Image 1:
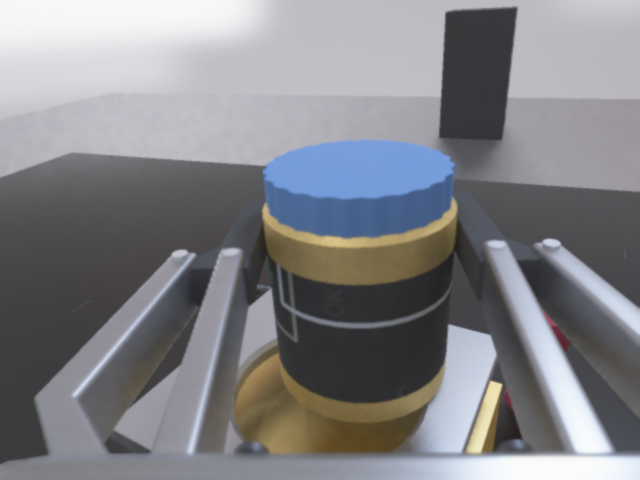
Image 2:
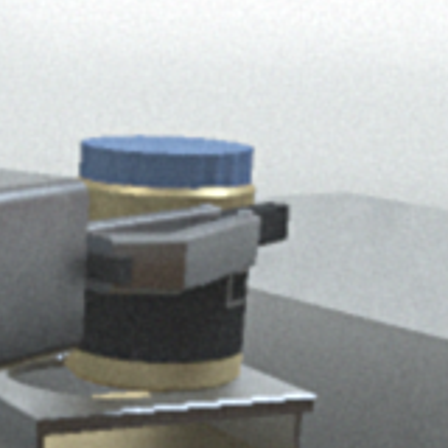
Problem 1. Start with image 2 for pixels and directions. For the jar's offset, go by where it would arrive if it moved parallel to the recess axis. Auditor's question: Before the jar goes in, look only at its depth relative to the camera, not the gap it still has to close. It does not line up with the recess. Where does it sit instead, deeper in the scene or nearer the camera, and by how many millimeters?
Deeper in the scene, 3.0 mm

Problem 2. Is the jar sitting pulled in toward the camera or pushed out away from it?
Pushed out away from the camera, 3.0 mm.

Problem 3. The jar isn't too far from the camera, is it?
Yes, it is.

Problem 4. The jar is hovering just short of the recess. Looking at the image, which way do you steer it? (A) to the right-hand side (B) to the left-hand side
B
